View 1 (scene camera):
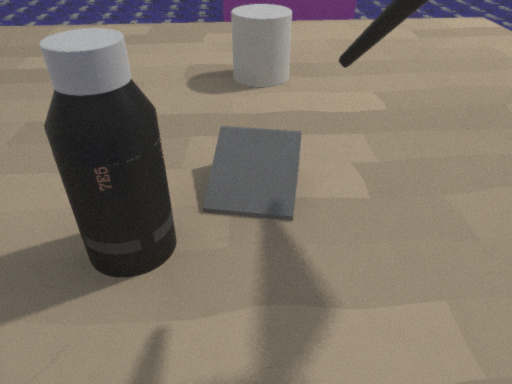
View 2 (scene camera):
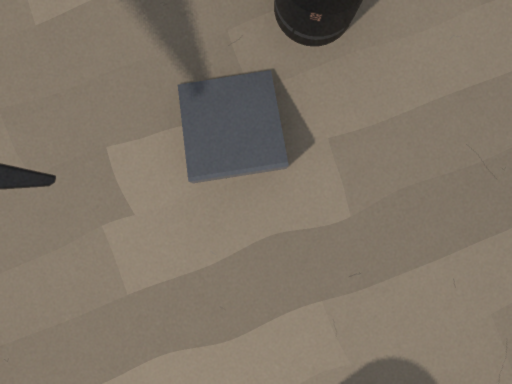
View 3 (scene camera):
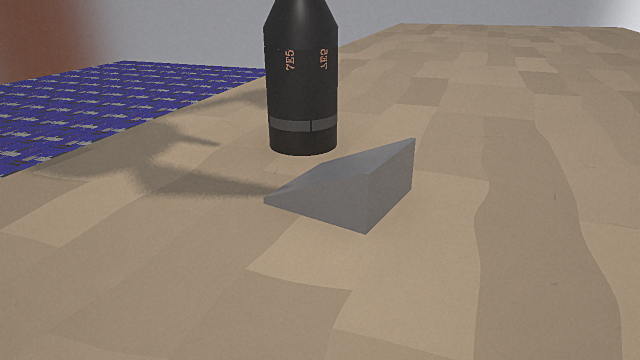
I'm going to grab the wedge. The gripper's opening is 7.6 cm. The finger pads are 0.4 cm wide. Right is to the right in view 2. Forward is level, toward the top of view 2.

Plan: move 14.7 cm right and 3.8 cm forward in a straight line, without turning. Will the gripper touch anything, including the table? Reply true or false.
true
